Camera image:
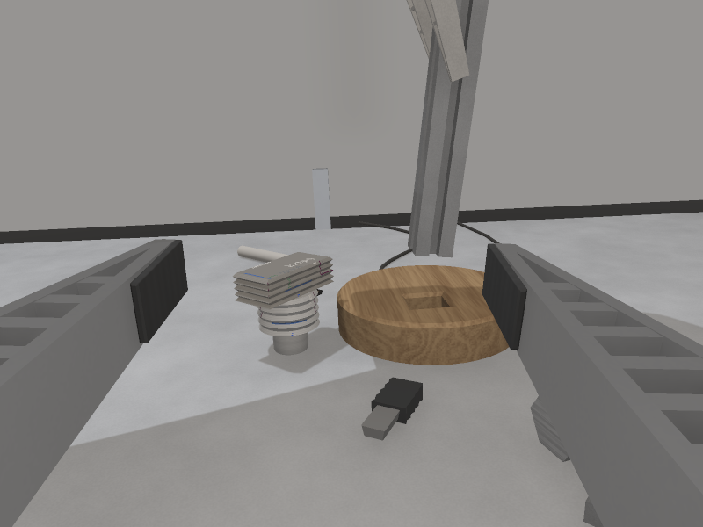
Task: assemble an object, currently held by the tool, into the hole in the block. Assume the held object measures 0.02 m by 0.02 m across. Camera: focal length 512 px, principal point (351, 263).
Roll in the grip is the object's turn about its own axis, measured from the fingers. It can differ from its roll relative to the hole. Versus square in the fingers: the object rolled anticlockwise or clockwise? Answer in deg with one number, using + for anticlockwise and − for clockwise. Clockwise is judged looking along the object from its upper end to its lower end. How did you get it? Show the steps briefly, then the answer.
Across its lower end, its midline runs from (411, 250) to (447, 252)
Square in the fingers, that would run from (411, 250) to (447, 252)
So it's rolled about 0°
=> 0
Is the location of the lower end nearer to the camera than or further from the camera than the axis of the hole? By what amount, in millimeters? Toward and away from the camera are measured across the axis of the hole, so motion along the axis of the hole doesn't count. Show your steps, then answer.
Lower end at (429, 251), hole at (427, 300)
Gap along the axis ≈ 25.0 mm
Pushed straight in, it lands at (429, 294)
Its miss has a component of 5.2 px further from the camera
Scale that way ≈ 0.62 px/mm
Offset = 5.2 / 0.62 = 8.4 mm
=> further, 8.4 mm
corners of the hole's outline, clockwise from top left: (405, 295), (441, 292), (452, 305), (413, 308)
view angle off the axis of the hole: 70 degrees
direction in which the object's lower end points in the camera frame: [-0.08, 0.96, 0.28]
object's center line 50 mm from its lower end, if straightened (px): (429, 158)
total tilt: 7 degrees
